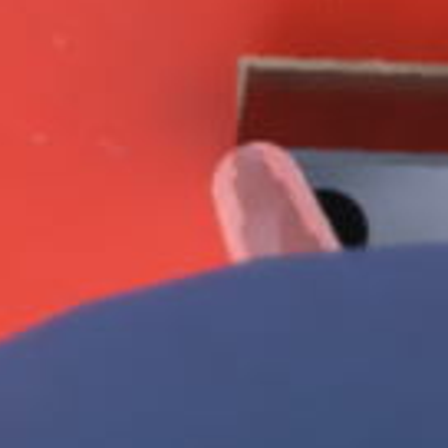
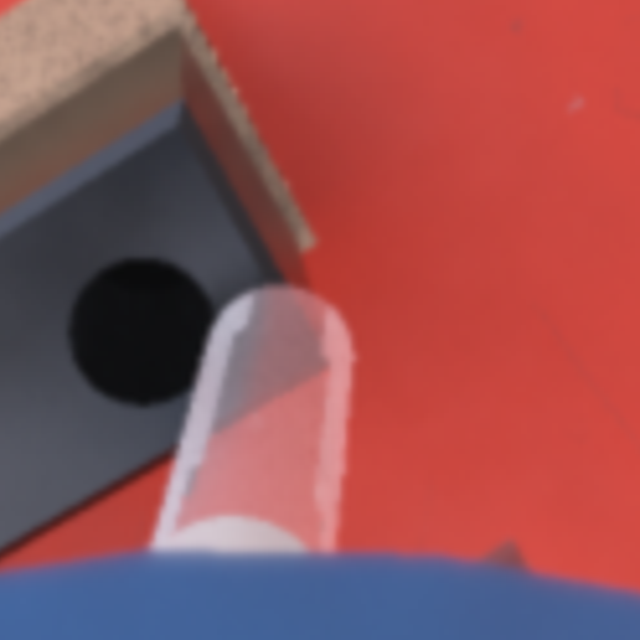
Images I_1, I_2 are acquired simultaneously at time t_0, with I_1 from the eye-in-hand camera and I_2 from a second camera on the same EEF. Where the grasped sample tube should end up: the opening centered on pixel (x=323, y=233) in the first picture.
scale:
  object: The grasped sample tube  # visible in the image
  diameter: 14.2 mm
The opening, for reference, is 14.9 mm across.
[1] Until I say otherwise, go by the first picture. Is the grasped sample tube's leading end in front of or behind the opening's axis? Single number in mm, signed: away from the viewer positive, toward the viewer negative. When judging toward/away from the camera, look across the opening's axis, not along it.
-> -8
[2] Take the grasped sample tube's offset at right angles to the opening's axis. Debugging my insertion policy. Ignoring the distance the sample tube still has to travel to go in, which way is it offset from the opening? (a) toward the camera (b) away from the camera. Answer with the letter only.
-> a
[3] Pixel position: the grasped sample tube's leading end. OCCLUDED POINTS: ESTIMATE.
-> (257, 186)
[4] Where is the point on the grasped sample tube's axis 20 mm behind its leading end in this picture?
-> (272, 224)
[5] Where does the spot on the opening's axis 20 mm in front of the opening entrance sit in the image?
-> (326, 275)
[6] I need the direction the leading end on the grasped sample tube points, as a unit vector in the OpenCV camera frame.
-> [-0.17, -0.44, 0.88]
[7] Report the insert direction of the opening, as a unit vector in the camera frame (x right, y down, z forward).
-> [-0.03, -0.45, 0.89]
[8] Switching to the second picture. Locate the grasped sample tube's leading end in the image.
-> (280, 354)
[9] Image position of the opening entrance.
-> (142, 333)
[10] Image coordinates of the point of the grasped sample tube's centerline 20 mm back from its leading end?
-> (266, 428)
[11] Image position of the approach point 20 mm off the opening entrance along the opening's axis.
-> (141, 386)
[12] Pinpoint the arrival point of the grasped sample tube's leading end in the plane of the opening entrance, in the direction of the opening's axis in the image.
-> (278, 347)
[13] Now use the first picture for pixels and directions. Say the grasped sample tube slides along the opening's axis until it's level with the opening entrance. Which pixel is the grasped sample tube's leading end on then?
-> (257, 180)
